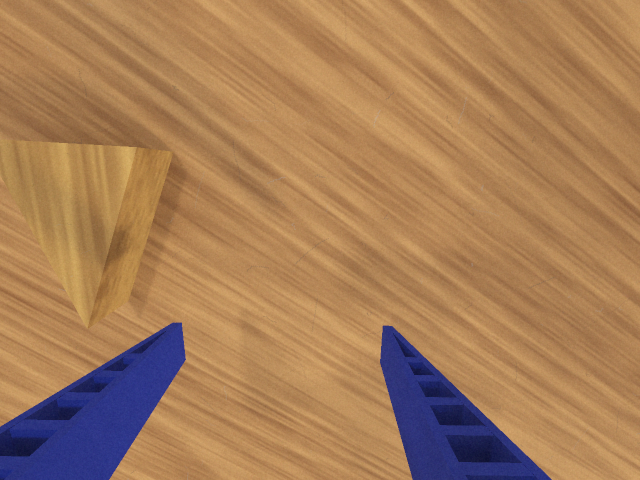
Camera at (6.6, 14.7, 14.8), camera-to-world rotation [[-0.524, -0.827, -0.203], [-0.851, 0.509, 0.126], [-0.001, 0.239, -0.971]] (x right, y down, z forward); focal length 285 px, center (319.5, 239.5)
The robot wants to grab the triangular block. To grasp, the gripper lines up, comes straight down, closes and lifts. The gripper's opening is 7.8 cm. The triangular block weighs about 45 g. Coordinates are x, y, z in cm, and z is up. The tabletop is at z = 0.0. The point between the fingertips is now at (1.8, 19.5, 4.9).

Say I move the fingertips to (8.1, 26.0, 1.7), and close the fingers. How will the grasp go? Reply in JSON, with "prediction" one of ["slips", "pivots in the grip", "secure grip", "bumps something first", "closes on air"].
{"prediction": "secure grip"}

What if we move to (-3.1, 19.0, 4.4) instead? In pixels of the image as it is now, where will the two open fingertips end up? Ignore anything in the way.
(265, 413) and (441, 415)

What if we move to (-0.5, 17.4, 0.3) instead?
(276, 308) and (416, 310)
